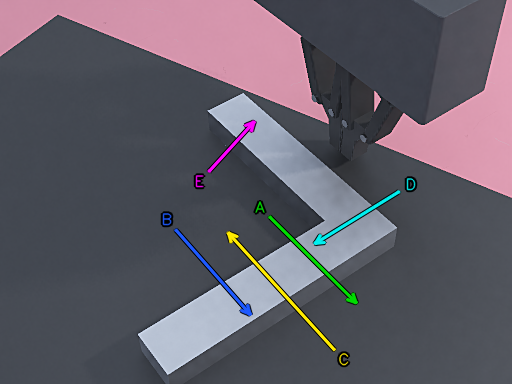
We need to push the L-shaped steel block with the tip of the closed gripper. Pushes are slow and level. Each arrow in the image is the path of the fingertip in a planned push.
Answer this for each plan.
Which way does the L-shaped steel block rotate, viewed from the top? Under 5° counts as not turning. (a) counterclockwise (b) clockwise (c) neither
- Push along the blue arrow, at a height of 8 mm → a
